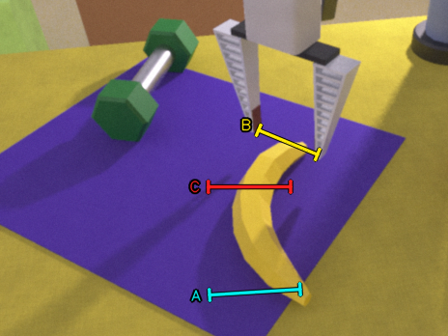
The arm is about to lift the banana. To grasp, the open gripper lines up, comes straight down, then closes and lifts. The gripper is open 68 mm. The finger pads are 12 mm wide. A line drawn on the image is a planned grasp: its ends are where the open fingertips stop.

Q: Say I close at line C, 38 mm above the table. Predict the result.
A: The fingers miss it, and close on air.
